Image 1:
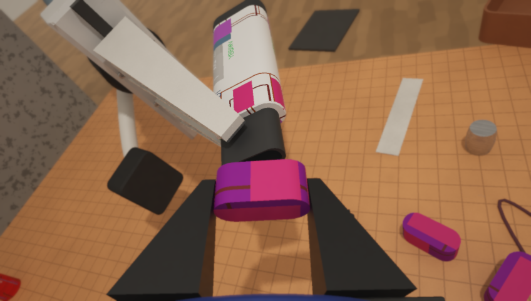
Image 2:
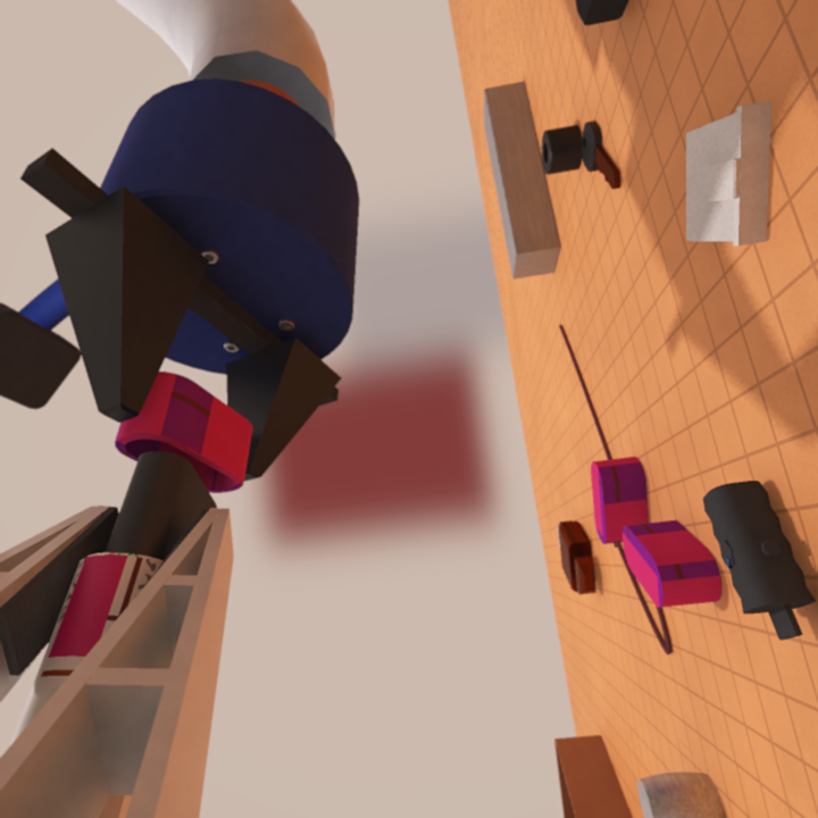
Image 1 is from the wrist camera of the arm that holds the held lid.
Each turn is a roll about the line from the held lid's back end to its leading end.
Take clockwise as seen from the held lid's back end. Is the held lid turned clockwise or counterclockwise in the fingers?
Counterclockwise
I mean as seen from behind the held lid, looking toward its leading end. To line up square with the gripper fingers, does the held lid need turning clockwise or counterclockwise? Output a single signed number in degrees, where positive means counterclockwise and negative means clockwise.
-5
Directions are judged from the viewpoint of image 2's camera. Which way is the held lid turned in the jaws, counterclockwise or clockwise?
Clockwise
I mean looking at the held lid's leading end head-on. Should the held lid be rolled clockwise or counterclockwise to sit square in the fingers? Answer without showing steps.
Counterclockwise
